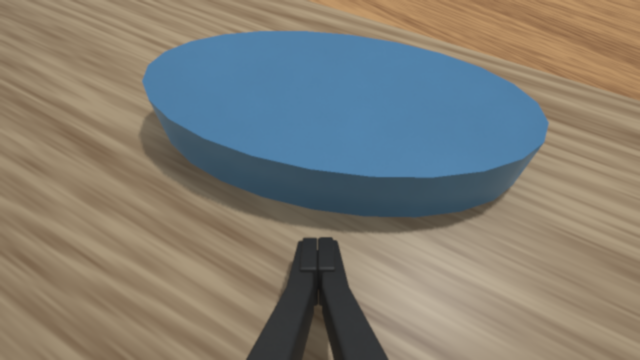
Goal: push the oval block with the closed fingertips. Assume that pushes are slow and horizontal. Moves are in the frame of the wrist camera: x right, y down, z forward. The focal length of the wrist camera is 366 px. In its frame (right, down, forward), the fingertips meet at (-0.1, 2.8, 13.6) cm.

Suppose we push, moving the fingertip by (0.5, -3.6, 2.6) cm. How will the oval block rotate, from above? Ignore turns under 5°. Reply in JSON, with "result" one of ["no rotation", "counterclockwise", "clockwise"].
{"result": "no rotation"}
